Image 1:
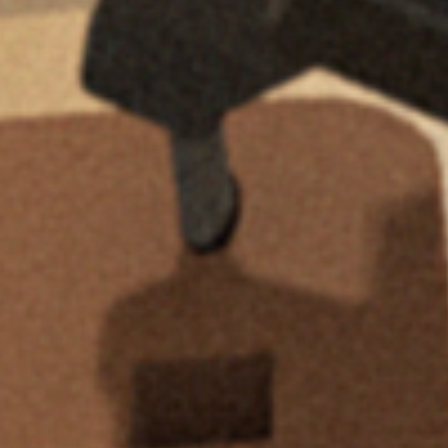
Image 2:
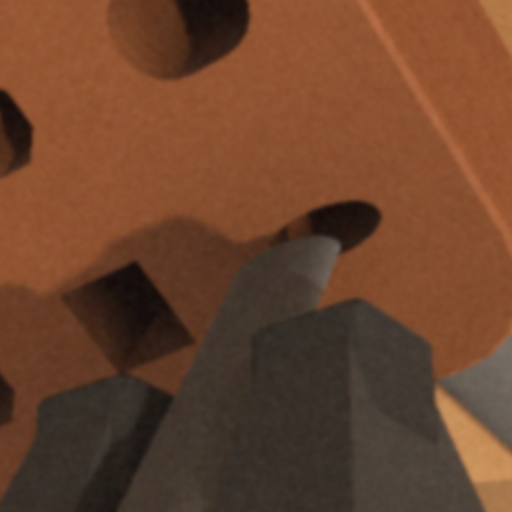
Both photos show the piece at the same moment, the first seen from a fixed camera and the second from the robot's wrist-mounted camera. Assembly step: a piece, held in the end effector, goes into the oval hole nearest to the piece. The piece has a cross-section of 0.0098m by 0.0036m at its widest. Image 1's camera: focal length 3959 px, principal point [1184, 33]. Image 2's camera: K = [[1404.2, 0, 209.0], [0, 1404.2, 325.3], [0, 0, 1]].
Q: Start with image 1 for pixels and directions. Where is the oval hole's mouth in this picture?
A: [210, 208]

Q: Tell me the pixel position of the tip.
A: [207, 212]

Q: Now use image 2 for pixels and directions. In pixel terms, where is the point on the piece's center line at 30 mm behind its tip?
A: [180, 499]

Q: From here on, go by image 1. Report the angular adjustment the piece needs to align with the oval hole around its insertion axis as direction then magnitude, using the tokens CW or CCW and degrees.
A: CCW 3

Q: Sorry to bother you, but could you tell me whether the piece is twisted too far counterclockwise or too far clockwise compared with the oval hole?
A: Clockwise

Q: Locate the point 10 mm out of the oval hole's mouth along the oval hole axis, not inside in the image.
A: [194, 94]

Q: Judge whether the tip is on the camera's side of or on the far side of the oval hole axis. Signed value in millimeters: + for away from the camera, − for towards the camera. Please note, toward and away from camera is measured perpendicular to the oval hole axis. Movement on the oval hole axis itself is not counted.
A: -2.9

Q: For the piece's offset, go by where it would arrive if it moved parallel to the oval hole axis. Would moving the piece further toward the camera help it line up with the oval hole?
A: No

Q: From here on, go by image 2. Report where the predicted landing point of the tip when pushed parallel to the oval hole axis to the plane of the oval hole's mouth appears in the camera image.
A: [294, 247]

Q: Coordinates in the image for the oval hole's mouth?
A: [323, 234]

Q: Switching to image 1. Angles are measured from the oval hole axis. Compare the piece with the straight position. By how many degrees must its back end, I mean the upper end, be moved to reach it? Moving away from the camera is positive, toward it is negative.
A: -3°

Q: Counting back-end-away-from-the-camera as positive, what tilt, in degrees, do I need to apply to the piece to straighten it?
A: -3 degrees

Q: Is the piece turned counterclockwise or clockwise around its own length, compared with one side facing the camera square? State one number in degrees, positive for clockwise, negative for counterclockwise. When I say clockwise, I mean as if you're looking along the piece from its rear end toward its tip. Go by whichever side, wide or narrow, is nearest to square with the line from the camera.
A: 9

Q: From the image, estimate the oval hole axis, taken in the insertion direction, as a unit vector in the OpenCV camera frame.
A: [-0.03, 0.82, 0.57]

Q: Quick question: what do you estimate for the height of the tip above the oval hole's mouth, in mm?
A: 1.9 mm

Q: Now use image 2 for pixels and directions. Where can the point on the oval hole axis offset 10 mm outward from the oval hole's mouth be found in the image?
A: [289, 303]

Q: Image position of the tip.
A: [288, 259]

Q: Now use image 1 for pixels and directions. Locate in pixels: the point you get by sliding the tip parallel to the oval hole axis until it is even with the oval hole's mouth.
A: [210, 233]

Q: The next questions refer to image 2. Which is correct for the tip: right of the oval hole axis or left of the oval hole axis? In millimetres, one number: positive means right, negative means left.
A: -1.6

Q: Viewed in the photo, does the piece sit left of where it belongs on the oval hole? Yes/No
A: Yes

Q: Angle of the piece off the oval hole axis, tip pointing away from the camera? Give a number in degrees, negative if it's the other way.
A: 3

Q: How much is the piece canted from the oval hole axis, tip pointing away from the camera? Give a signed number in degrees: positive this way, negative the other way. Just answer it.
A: 3

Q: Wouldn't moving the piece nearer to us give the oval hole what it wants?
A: Yes

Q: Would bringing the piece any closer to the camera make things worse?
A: No
